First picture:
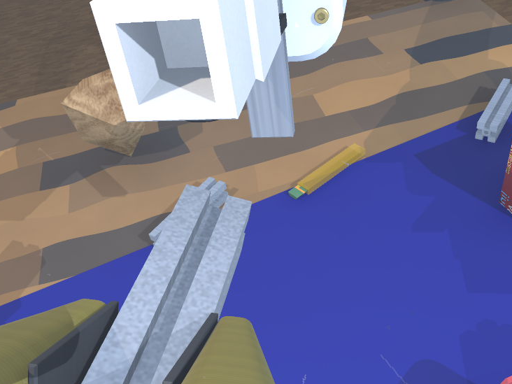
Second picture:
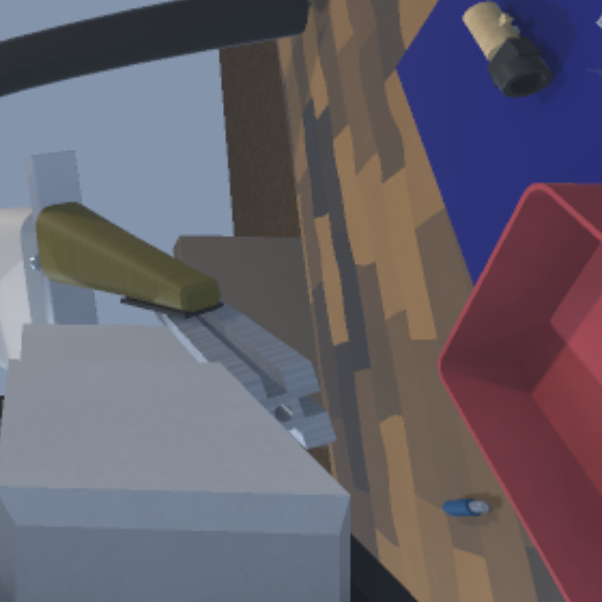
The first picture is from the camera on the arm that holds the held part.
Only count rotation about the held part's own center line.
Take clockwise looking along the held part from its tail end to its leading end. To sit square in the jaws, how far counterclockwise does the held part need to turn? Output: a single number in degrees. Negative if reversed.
+10
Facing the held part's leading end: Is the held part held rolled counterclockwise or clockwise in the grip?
counterclockwise
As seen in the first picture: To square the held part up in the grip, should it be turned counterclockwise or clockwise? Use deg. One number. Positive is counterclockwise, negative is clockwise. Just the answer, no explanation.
+10
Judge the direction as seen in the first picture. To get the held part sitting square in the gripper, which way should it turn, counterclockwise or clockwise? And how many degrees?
counterclockwise, 10°
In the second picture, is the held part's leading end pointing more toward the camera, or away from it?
toward
